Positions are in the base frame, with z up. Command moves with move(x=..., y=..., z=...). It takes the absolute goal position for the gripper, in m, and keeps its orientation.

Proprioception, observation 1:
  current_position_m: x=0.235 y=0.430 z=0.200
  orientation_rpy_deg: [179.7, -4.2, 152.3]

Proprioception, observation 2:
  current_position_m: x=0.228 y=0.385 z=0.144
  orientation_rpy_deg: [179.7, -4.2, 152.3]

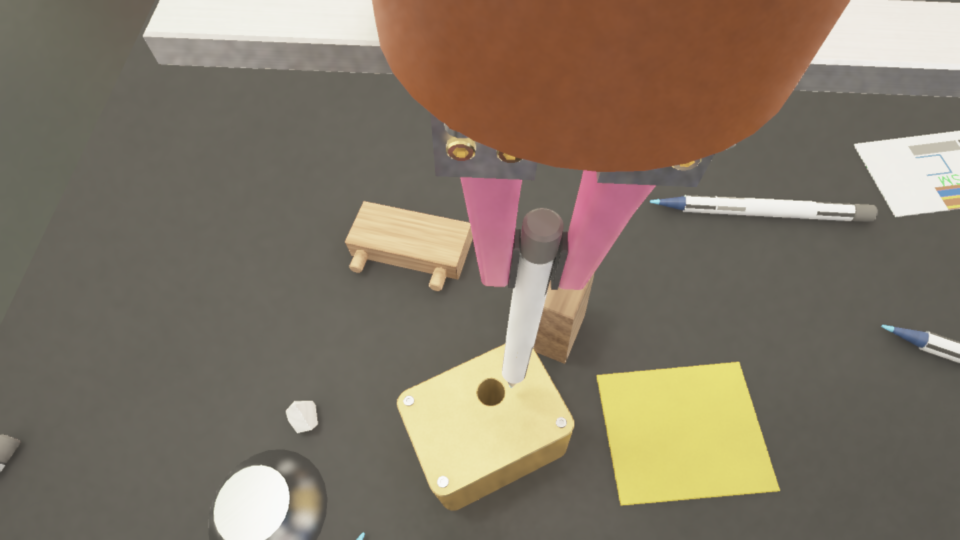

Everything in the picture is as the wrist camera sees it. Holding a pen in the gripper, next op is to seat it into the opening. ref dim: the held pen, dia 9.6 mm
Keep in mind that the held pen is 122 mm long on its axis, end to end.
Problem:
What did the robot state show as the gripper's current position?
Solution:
x=0.228 y=0.385 z=0.144
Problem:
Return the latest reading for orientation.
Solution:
[179.7, -4.2, 152.3]
